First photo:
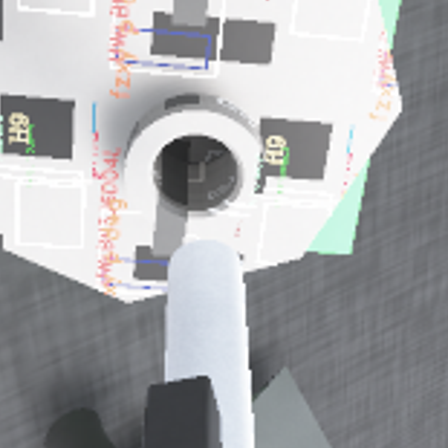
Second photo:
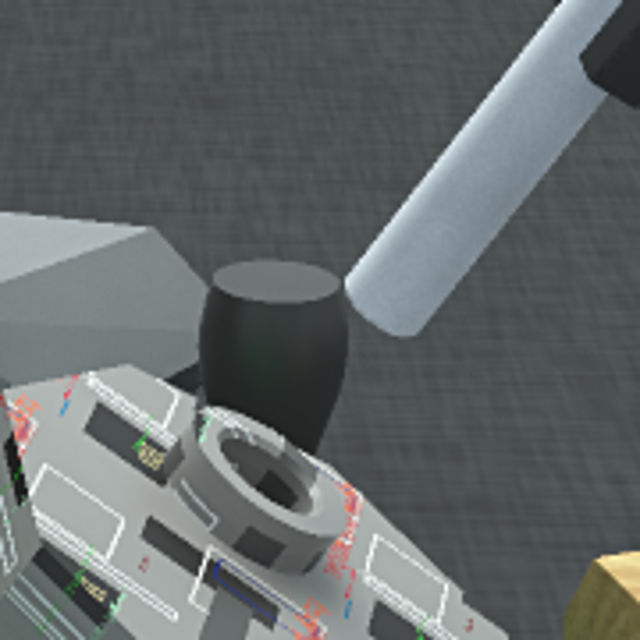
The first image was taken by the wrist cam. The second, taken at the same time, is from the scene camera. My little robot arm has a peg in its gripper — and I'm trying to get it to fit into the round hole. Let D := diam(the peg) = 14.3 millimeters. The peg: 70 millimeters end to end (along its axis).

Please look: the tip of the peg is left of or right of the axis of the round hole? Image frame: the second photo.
left
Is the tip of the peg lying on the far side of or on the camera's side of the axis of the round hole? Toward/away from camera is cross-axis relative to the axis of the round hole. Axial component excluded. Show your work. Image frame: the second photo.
The second photo: leading end at [377, 312], round hole at [270, 471]
The first photo: leading end at [205, 267], round hole at [195, 176]
Let g be the gap along the axis, d the offset away from the second photo's camera, and s the offset to the right in the second photo
s ≈ -2.5 mm
In the second photo it looks 30.2 mm out along the axis: 0.93 g + 0.37 d = 30.2
In the first photo it looks 17.5 mm out along the axis: 0.46 g + 0.86 d - 0.2 s = 17.5
Solving: g = 31.3 mm, d = 3.0 mm
Final answer: far side
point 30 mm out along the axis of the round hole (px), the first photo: [195, 249]
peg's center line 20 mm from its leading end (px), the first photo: [206, 329]
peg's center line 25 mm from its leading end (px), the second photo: [471, 191]
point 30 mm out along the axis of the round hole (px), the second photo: [380, 332]
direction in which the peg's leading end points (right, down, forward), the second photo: [-0.57, 0.74, 0.36]
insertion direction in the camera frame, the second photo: [-0.57, 0.73, 0.37]
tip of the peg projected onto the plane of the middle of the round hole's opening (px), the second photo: [262, 456]
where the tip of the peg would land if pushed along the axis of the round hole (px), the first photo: [203, 190]
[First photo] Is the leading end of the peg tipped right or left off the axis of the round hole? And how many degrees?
0°
